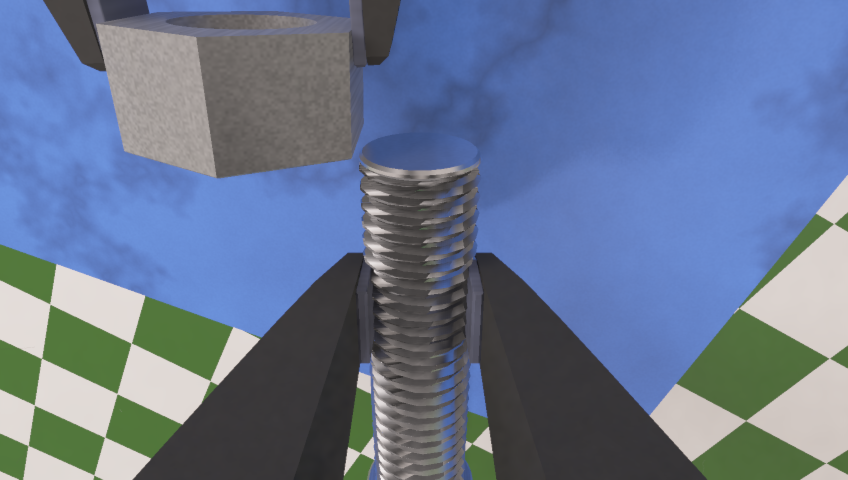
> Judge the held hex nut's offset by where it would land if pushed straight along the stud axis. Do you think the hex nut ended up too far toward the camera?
No

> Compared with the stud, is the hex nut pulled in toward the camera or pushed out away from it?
Pushed out

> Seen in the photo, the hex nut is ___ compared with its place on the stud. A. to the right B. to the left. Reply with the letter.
B

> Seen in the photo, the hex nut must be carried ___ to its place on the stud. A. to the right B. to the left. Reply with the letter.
A

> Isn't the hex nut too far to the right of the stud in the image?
No

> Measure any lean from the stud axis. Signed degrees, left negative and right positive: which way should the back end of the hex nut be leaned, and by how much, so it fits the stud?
-2°
